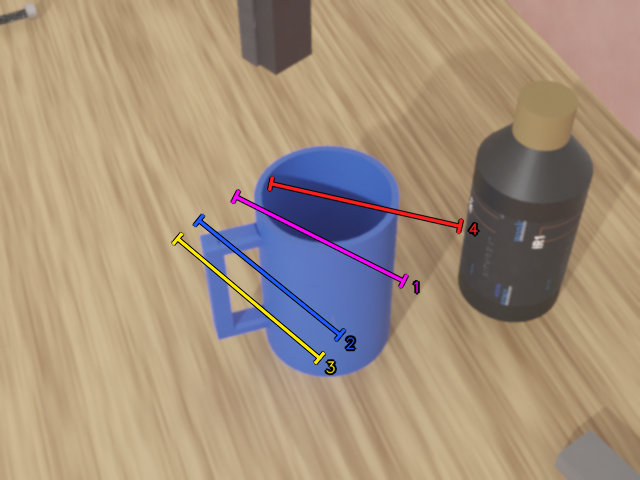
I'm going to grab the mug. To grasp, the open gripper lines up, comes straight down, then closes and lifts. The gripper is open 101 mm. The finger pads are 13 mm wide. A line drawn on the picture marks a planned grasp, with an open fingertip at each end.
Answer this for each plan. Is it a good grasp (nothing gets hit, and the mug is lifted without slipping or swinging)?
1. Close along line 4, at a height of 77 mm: No.
